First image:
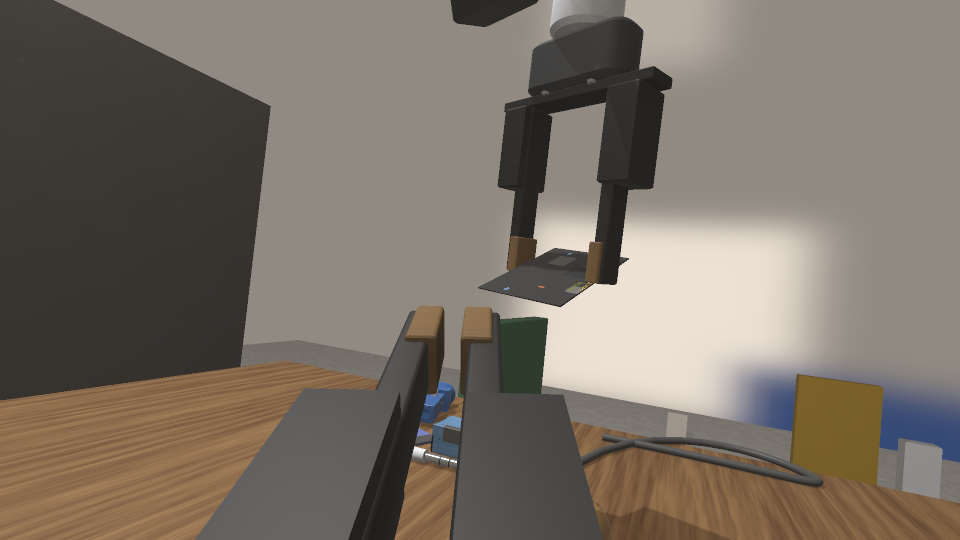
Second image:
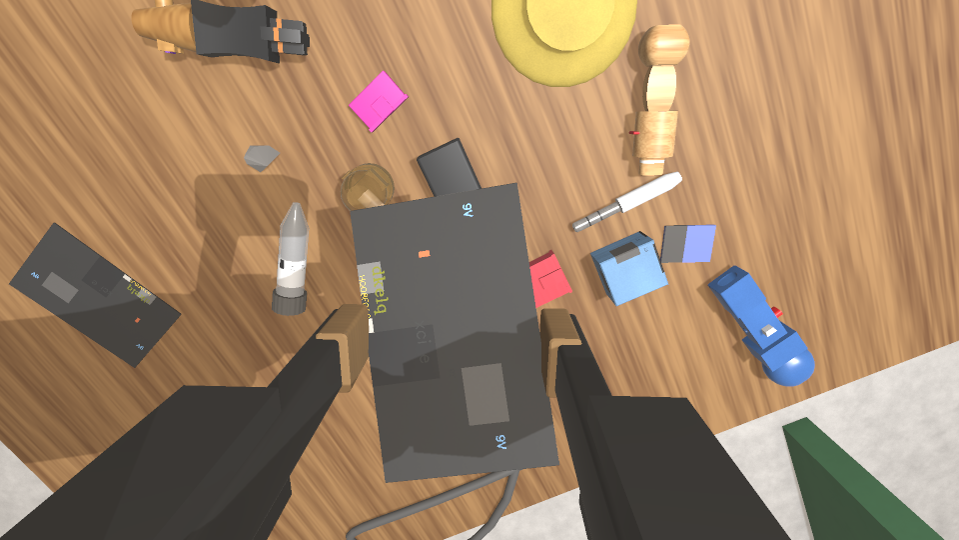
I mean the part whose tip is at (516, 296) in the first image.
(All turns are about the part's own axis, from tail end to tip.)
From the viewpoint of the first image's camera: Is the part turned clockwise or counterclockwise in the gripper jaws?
Clockwise
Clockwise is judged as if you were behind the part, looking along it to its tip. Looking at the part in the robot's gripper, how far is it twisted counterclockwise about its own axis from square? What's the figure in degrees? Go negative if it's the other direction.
6
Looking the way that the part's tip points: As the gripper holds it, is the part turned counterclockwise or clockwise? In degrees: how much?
6° counterclockwise
